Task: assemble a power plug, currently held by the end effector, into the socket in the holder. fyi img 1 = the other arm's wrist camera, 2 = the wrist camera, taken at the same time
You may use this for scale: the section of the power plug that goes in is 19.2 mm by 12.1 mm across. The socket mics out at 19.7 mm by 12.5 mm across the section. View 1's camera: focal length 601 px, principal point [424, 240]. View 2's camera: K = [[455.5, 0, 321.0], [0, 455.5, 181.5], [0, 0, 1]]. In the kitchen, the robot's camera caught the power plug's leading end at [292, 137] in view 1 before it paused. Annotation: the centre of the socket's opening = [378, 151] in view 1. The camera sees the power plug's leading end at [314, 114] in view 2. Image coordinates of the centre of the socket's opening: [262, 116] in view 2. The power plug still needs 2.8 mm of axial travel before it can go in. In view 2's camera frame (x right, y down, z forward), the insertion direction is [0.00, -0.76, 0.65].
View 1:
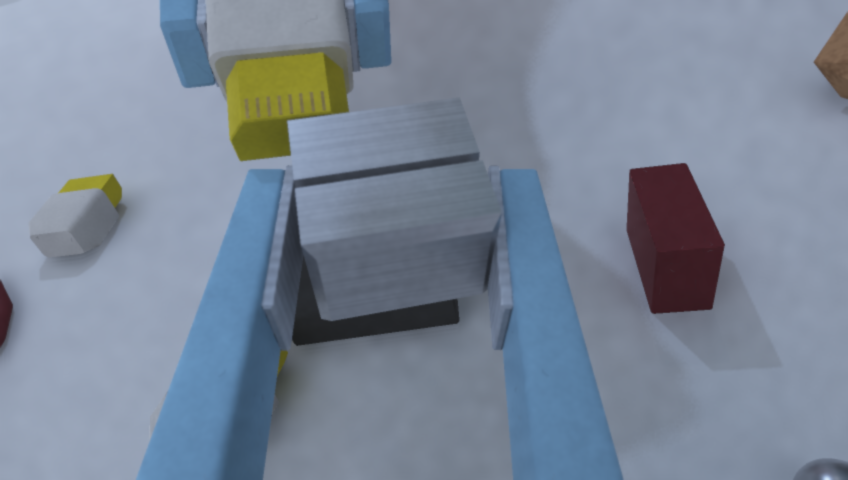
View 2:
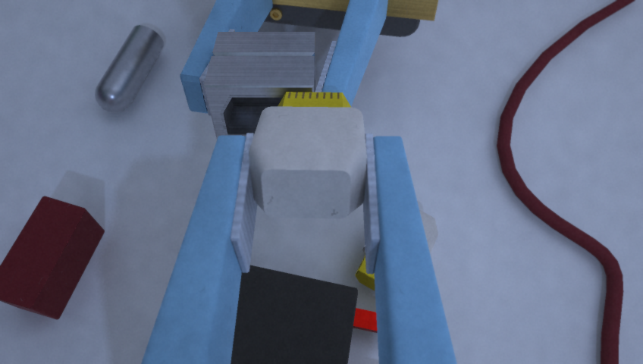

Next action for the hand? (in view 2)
Tilt the power plug's back end 3 degrees right and 15 degrees away from the camera, pivoting on its leading end. Move the power plug 13.0 mm left and 4.7 mm away from the camera. Then push it straight in.
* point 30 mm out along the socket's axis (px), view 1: [353, 42]
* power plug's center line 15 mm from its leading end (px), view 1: [284, 60]
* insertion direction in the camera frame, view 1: [0.20, 0.79, -0.58]
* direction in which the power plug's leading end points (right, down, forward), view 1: [0.17, 0.93, -0.34]
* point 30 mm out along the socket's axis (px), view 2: [250, 210]
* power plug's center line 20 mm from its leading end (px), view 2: [310, 156]
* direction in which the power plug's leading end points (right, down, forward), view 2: [0.03, -0.56, 0.83]
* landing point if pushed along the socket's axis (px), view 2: [314, 107]
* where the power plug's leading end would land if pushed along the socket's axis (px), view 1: [293, 149]
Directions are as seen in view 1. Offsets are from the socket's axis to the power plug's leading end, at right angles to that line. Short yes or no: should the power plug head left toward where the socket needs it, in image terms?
No
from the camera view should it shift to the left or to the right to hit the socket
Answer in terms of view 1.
to the right
